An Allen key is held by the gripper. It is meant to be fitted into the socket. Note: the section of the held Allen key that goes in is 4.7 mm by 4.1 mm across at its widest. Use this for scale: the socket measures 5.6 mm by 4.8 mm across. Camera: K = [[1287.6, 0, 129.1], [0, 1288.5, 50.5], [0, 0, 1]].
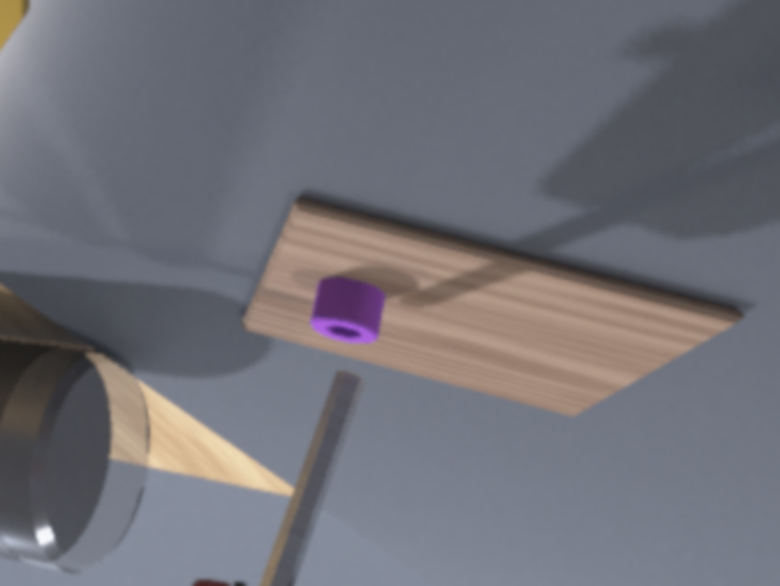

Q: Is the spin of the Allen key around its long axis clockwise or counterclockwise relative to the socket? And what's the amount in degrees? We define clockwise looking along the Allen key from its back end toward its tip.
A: Hard to tell from this view: somewhere between 22° clockwise and 13° counterclockwise. I'd look again from closer, or from another side.

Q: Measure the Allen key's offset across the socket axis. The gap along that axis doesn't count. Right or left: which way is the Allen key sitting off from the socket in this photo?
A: right

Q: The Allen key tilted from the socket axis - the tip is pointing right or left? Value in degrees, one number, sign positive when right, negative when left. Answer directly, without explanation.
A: 9

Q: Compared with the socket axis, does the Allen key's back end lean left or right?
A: left

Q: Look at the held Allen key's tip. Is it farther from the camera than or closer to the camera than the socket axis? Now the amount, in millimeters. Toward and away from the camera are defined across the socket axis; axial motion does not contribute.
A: 11.7 mm farther

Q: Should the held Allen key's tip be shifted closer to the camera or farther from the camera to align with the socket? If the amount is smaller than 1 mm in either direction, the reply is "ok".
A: closer
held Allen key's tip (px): (351, 375)
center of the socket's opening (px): (343, 332)
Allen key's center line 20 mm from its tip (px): (307, 499)
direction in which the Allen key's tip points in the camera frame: [0.40, -0.83, 0.39]
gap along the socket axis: 3.0 mm
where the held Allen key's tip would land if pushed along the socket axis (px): (354, 356)
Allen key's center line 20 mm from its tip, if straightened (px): (327, 506)
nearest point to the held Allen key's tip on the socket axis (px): (340, 351)
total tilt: 9°
